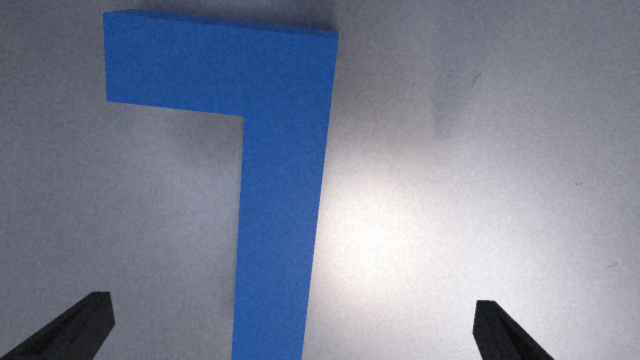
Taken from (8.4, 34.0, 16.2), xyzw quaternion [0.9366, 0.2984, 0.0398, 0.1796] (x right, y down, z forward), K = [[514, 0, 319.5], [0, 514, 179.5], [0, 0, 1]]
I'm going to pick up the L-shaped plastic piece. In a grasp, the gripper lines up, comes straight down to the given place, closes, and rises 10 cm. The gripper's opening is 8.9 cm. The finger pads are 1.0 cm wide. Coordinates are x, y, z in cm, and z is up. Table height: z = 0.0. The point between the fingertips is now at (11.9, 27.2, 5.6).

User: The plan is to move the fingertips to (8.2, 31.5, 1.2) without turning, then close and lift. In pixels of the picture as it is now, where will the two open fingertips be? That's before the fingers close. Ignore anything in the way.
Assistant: (128, 55) and (438, 58)

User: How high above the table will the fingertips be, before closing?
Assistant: 1.2 cm

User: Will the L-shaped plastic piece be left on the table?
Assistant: Yes

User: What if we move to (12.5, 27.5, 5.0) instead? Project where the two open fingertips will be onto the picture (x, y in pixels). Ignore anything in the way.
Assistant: (148, 297) and (492, 305)
